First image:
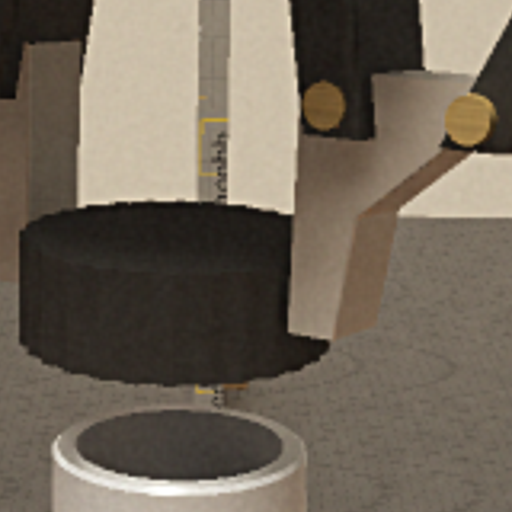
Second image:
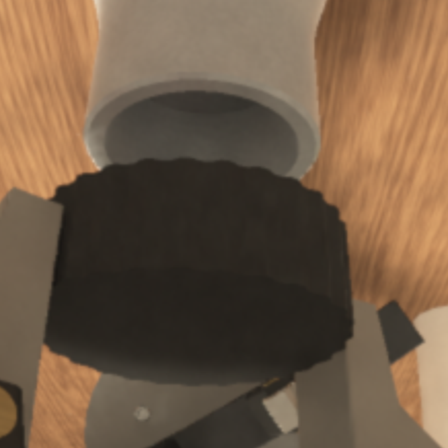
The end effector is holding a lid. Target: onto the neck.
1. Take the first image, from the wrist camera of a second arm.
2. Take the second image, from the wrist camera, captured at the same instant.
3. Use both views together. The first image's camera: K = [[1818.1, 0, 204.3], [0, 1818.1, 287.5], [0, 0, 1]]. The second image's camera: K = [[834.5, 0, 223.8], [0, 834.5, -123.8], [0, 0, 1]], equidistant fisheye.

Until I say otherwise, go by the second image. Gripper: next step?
Move the lid 0.6 mm right. Then push it straight on.
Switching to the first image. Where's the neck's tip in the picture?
(179,443)
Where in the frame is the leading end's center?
(175,338)
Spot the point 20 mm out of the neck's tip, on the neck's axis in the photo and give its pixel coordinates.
(182,267)
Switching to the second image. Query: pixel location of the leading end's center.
(191,240)
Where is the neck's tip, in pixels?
(201,150)
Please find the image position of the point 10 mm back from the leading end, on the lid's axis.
(187,323)
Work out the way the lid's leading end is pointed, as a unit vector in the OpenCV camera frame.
[0.01, -0.60, 0.80]
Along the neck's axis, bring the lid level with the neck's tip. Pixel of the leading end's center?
(195,151)
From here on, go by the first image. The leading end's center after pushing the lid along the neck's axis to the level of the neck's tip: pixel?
(173,444)
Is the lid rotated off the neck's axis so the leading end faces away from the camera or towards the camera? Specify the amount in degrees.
0.2° away
